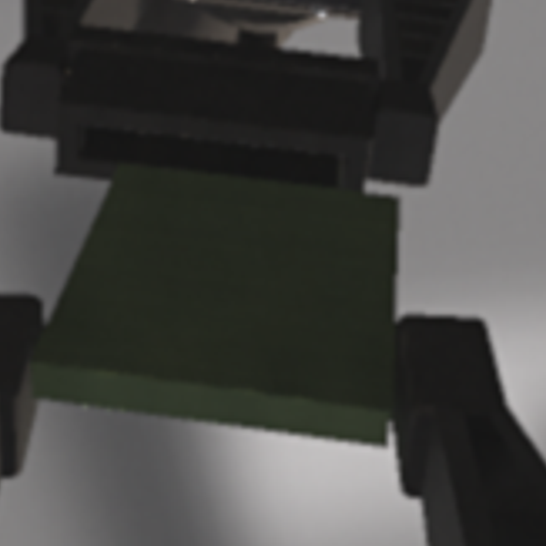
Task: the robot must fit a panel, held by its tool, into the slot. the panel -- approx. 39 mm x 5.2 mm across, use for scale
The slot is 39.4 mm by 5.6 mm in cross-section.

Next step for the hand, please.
Swing the panel's tail end 5° to the right, pivoting on its leading end. Twist it 3° clockwise, as seen from its tail end. Move the panel 7 mm to the left and 2 mm further from the camera. Then slide it straight in.
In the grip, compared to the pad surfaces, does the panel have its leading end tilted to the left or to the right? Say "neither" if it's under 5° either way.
right
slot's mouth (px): (211, 158)
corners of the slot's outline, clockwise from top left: (80, 126), (345, 157), (340, 189), (78, 158)
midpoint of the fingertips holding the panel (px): (218, 346)
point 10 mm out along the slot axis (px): (205, 194)
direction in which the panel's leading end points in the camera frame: [0.15, -0.41, 0.90]
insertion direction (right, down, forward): [0.06, -0.42, 0.91]
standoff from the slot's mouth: 12 mm
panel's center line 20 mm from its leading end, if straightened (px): (250, 282)
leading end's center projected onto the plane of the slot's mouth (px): (260, 149)
